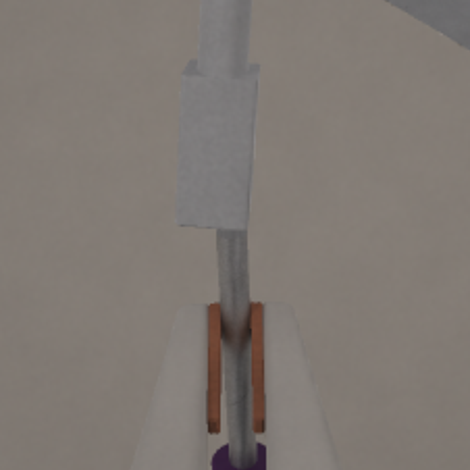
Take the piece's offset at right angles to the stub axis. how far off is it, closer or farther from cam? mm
closer, 25.7 mm
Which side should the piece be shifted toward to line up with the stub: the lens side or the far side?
the far side
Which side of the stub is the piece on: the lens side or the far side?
the lens side
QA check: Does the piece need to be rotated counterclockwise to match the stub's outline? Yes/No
Yes
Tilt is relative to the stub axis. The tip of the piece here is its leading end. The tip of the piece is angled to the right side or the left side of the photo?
It is angled to the left side.
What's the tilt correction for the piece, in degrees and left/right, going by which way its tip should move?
5.9° right
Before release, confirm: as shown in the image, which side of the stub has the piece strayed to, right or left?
Left
